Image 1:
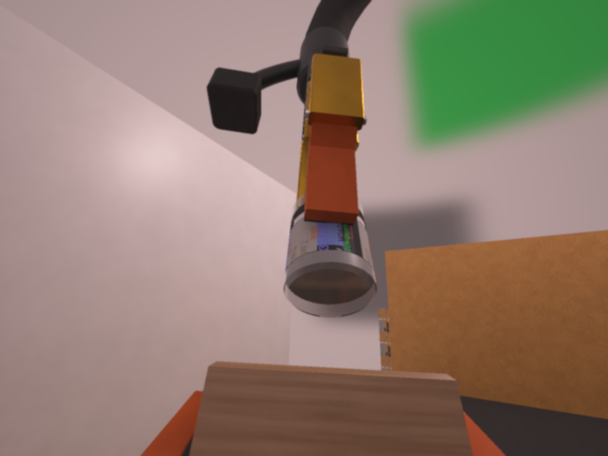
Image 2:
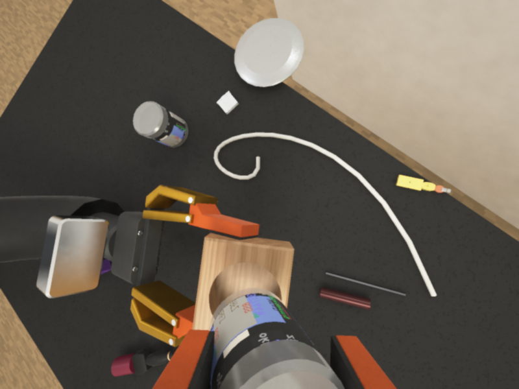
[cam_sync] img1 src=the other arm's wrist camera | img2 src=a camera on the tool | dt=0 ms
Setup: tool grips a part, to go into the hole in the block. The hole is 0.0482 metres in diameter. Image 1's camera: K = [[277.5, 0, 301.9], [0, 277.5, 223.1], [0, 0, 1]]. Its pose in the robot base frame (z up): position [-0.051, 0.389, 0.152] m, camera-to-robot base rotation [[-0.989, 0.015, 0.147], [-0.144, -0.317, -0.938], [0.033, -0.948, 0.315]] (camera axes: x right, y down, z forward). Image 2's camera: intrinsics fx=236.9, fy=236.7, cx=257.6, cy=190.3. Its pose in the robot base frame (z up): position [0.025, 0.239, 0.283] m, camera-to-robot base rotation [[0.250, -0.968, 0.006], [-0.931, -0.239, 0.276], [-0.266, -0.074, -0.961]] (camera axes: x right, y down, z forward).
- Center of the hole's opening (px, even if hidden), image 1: (331, 377)
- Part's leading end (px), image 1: (329, 295)
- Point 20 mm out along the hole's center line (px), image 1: (331, 322)
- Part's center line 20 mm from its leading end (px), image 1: (328, 261)
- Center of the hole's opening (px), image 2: (245, 299)
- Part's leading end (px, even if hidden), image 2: (249, 327)
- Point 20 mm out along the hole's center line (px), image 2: (243, 314)
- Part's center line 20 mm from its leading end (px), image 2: (258, 352)
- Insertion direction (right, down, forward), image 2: [0.01, 0.03, 1.00]
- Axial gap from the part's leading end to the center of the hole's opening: 32.7 mm
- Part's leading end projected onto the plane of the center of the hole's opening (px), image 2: (251, 299)
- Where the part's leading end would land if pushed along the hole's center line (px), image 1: (330, 378)

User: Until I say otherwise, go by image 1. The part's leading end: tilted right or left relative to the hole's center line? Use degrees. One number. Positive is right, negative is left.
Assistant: +1

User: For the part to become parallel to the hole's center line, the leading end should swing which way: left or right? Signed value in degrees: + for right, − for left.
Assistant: -1

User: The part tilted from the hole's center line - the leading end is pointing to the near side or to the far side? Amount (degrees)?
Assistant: 14° to the near side

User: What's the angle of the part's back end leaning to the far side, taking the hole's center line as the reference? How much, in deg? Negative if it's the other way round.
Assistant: +14

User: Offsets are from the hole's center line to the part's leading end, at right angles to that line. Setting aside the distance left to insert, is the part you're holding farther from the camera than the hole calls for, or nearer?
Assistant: Farther

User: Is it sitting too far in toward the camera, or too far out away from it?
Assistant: Too far out away from it

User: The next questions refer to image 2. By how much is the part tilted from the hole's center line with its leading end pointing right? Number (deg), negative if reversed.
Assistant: -14

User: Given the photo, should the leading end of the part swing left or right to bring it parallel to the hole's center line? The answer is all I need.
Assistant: Right
